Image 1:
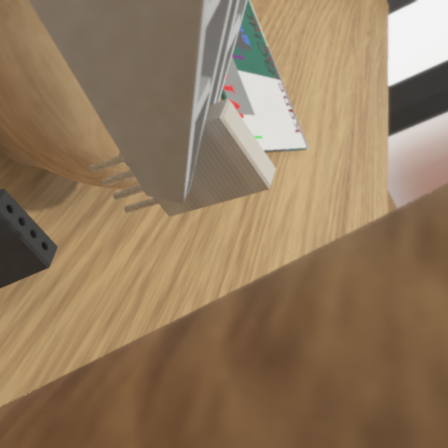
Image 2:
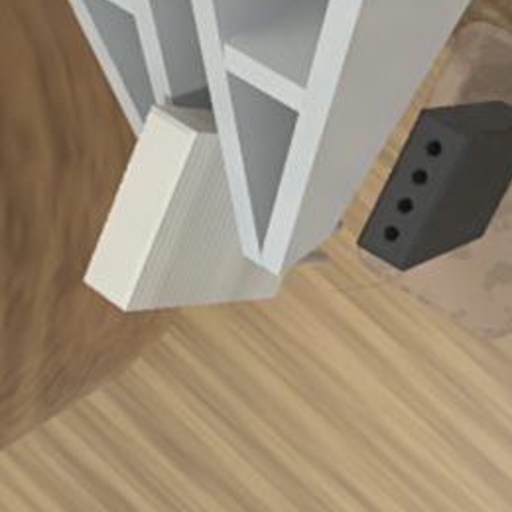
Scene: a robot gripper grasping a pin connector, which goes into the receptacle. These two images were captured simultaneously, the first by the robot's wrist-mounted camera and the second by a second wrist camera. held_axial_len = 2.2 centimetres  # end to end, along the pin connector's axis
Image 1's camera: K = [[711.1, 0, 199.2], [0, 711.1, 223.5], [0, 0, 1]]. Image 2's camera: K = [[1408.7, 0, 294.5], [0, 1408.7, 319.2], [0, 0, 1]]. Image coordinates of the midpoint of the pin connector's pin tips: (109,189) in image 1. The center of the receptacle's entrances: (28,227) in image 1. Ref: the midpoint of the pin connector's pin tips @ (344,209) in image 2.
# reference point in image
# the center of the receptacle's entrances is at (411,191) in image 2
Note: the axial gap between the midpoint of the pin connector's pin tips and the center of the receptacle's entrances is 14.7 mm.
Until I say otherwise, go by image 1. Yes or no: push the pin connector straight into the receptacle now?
No. Tilt the pin connector's back end 5° up in the image and 11° away from the camera, pivoting on its tip. Then push it straight in.
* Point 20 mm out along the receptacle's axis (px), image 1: (142,174)
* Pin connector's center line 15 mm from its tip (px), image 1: (200,160)
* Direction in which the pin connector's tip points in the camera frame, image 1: [-0.80, 0.21, 0.57]
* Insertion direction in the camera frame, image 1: [-0.84, 0.34, 0.42]
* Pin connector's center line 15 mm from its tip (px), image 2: (213,209)
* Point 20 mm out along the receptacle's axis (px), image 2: (315,218)
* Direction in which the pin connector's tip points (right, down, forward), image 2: [0.55, -0.06, 0.83]
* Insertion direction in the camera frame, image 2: [0.39, -0.17, 0.91]
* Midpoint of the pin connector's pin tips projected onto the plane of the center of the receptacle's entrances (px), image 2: (411,191)
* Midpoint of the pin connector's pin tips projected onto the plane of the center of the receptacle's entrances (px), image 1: (27,227)
